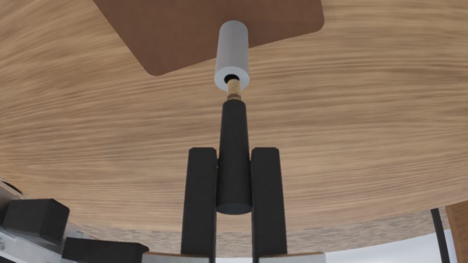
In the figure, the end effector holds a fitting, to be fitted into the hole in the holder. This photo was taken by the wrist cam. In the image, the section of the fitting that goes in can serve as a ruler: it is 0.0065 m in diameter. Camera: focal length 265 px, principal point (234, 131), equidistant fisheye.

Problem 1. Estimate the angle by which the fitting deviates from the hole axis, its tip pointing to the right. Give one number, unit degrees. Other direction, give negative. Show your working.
Tip at (234, 83)
50 mm back along its center line: (234, 182)
If it were straight, that would be at (231, 180)
The difference has a component of 3.1 px to the right
At about 2.75 px/mm, that's 3.1 / 2.75 = 1.1 mm
Its tail end leans asin(1.1 / 50) = 1° that way, so its tip points to the left
Answer: -1
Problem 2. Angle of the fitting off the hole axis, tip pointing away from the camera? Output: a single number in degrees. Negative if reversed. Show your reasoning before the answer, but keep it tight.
Tip at (234, 83)
50 mm back along its center line: (234, 182)
If it were straight, that would be at (231, 180)
The difference has a component of 1.8 px further from the camera
At about 1.18 px/mm, that's 1.8 / 1.18 = 1.5 mm
Its tail end leans asin(1.5 / 50) = 2° that way, so its tip points nearer to the camera
Answer: -2
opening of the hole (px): (231, 79)
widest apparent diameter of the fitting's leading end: 14 px
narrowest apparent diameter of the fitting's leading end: 10 px
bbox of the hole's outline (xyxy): [223, 73, 239, 85]
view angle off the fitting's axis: 45°
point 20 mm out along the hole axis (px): (230, 112)
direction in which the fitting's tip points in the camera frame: [0.00, -0.82, 0.57]
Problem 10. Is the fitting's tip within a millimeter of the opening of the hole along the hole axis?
yes
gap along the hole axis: 0.6 mm
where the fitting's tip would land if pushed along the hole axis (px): (234, 83)
